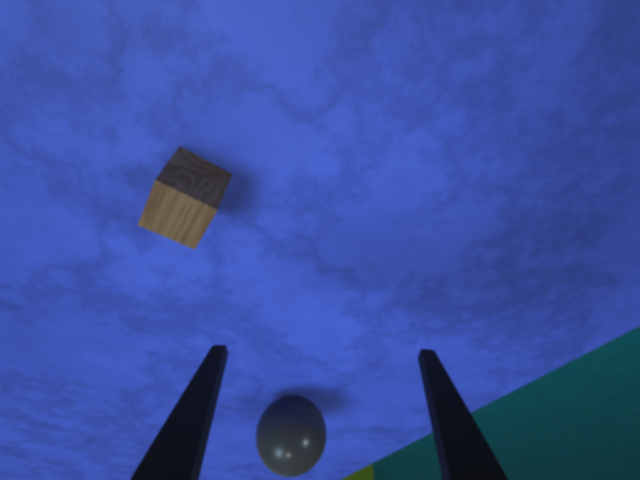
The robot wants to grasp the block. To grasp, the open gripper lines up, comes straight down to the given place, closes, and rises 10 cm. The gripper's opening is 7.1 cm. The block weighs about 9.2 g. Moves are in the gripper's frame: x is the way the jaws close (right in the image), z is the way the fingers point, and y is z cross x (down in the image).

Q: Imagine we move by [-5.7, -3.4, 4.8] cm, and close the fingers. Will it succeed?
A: Yes.

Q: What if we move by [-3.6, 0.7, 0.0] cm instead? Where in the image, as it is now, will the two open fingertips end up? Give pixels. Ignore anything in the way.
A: [136, 356] and [320, 360]

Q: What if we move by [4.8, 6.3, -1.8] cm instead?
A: [348, 462] and [506, 466]

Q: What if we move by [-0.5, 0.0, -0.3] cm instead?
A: [211, 356] and [407, 360]

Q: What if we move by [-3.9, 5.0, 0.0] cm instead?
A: [163, 403] and [314, 406]

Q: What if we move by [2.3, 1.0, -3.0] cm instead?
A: [283, 450] and [505, 455]

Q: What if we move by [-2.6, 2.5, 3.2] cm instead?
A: [197, 315] and [342, 318]
